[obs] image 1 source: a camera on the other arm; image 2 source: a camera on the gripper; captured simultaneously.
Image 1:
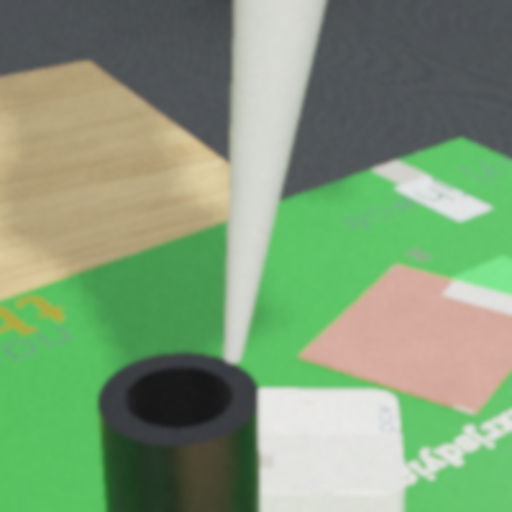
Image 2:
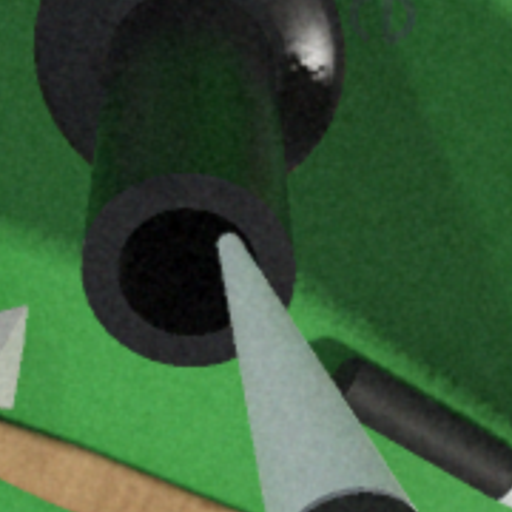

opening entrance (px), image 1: [179, 396]
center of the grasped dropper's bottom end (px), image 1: [232, 356]
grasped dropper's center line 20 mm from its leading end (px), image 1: [251, 211]
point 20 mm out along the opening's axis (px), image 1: [173, 246]
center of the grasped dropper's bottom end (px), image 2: [229, 244]
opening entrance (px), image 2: [189, 273]
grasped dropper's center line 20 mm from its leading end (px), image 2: [268, 343]
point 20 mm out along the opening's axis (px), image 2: [187, 381]
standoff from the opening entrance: 5.3 mm
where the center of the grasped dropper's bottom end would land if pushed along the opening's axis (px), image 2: [228, 219]
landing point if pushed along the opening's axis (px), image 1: [233, 394]

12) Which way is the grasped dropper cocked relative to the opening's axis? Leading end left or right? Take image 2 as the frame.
left

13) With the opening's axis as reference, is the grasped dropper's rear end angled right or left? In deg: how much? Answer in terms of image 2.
8° right

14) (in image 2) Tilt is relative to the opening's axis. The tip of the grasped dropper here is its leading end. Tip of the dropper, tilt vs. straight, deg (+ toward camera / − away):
-3°

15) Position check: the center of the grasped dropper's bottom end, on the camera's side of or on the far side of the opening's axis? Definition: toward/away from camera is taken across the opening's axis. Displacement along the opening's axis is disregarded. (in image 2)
camera's side

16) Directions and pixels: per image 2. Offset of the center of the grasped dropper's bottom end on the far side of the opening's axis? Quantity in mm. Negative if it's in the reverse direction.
-5.3
